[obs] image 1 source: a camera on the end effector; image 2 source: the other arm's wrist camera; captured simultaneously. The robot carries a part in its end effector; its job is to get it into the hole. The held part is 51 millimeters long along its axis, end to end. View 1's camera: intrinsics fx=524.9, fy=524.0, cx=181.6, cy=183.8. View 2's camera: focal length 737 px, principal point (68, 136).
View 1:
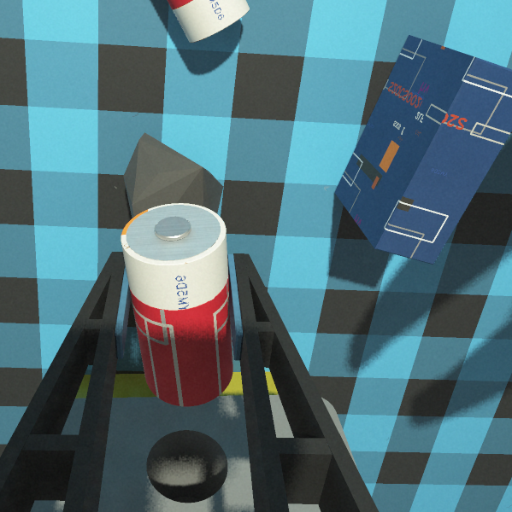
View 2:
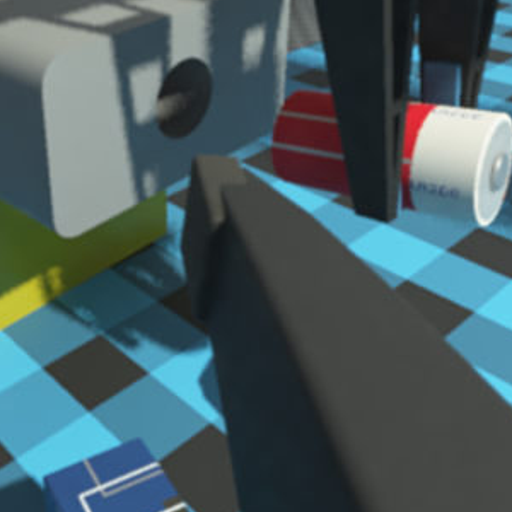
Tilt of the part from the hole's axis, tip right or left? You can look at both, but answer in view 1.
right
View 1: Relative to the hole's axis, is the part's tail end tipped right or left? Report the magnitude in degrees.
left, 5°
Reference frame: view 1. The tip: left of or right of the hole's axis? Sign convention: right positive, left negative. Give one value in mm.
0
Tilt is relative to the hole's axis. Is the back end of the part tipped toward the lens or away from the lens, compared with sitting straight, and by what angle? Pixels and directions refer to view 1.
Toward the lens, 7°
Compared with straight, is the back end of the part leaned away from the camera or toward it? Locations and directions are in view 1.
Toward the camera
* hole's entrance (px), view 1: (187, 463)
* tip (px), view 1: (189, 369)
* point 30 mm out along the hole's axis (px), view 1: (188, 394)
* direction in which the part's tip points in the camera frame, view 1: [0.09, 0.86, 0.50]
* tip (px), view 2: (294, 136)
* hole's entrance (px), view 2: (184, 98)
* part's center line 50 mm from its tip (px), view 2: (496, 170)
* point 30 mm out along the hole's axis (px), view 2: (264, 125)
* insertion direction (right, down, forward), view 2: [-0.64, -0.29, 0.71]
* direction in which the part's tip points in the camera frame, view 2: [-0.70, -0.16, 0.69]
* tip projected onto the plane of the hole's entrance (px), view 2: (184, 99)
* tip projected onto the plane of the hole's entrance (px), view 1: (187, 463)
